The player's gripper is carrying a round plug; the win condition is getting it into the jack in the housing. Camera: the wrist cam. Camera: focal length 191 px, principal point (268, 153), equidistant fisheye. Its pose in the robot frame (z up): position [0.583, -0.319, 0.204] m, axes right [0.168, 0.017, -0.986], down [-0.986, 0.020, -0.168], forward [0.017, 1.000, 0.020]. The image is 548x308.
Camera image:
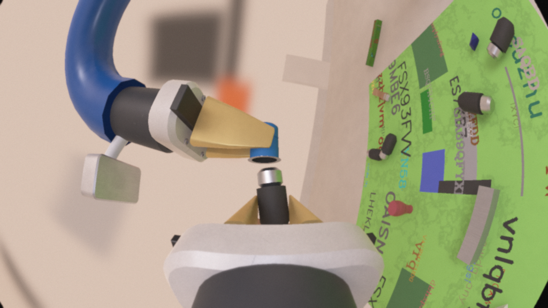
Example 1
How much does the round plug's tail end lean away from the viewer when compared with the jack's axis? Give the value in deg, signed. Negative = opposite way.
-0.3

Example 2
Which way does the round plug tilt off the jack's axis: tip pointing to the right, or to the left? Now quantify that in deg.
left, 5.9°

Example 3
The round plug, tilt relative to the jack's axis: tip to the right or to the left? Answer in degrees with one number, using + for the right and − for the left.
-5.9

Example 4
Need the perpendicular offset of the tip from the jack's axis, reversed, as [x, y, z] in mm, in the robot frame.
[0.3, -3.5, 3.3]

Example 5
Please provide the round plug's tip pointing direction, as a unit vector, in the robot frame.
[0.93, 0.25, 0.27]

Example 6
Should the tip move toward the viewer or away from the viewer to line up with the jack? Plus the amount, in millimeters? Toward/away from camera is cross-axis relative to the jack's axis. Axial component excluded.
Unclear from this view: probably between 7.0 mm toward and 6.0 mm away. I'd look again from closer, or from another side.

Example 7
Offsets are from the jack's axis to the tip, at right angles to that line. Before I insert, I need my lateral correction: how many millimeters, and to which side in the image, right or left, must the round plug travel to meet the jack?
3.3 mm, left

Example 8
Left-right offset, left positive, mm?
-3.3 mm
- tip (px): (268, 169)
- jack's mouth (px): (264, 160)
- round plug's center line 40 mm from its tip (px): (275, 222)
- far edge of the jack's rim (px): (264, 163)
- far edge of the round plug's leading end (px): (268, 170)
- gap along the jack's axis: 6.0 mm
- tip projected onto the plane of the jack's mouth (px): (268, 161)
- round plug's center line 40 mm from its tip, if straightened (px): (269, 223)
